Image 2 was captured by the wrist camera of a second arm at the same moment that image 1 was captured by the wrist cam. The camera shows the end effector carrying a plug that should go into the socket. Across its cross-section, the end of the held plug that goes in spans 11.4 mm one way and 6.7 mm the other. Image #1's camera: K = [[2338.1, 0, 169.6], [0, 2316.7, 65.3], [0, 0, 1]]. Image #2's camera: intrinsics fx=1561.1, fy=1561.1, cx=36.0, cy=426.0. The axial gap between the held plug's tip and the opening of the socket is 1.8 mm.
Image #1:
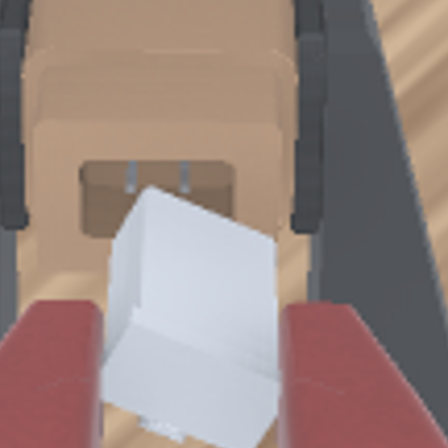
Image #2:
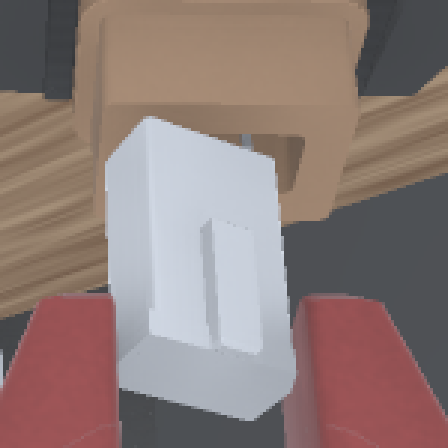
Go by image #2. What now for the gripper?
Twist the plug 26° anticlockwise, as seen from its rear end. Shift the plug 2 mm to the right and 3 mm away from the viewer. Then guide it straight in.
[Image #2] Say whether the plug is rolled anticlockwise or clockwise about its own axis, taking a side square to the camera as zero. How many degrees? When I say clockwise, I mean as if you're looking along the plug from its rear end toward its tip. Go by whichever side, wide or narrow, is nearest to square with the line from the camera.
35° clockwise
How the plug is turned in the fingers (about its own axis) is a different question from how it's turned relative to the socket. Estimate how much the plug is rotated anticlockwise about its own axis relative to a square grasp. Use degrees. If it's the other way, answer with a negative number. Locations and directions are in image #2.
-26
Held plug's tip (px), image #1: (193, 241)
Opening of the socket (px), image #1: (157, 199)
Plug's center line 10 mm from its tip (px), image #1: (191, 317)
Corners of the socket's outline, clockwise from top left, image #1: (79, 159), (235, 161), (233, 239), (80, 237)
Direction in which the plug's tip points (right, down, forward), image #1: [0.02, -0.50, 0.87]
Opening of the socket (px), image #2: (221, 165)
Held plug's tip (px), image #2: (189, 160)
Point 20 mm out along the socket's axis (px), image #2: (237, 390)
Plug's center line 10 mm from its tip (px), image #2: (196, 271)
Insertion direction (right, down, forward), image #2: [0.00, -0.88, 0.47]
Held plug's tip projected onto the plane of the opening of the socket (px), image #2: (187, 141)
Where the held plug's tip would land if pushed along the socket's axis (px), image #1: (193, 229)
